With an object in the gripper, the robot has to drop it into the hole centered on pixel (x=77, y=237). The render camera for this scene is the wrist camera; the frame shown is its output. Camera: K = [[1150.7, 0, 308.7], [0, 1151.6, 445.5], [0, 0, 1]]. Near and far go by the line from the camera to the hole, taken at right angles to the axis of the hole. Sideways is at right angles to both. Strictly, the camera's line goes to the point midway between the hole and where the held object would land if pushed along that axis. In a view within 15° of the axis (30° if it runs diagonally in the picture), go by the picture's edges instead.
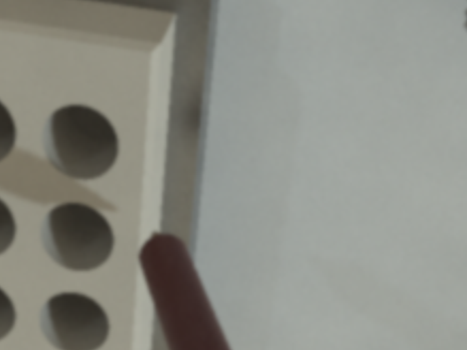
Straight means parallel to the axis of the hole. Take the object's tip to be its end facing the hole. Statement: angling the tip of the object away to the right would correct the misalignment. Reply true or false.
true

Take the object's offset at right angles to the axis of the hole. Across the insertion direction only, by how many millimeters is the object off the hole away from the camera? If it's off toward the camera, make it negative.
-10.3 mm

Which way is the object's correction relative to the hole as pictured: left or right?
Left

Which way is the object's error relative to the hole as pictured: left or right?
Right

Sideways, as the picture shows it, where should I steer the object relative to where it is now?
Further left
